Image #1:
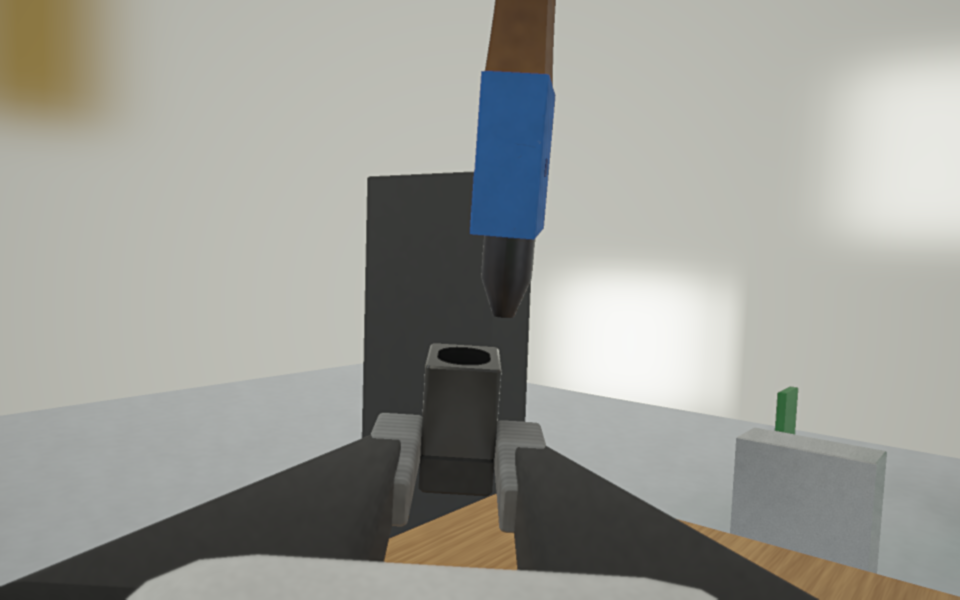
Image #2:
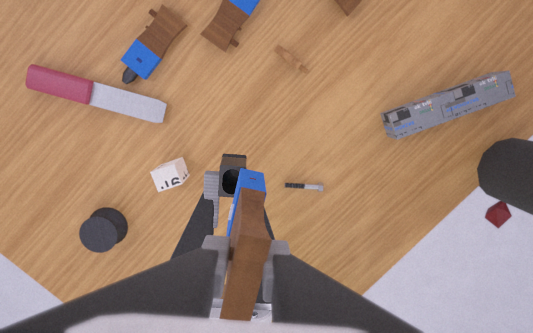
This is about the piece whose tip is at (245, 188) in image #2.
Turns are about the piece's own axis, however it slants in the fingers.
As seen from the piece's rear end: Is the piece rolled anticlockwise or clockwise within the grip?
Clockwise
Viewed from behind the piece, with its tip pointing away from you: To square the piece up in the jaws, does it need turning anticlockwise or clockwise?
Anticlockwise
